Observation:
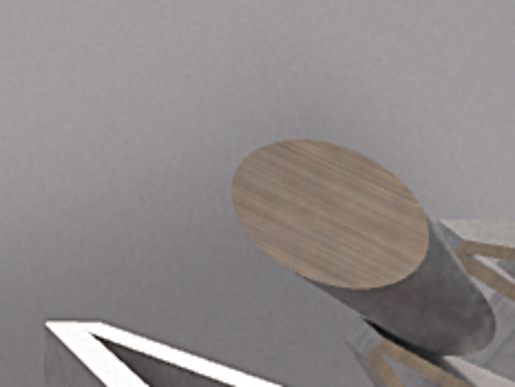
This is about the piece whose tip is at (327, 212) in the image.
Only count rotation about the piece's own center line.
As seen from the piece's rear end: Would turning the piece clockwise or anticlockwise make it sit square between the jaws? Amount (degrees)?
12° anticlockwise
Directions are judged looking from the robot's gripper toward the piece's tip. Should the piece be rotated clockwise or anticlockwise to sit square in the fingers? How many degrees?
12° anticlockwise
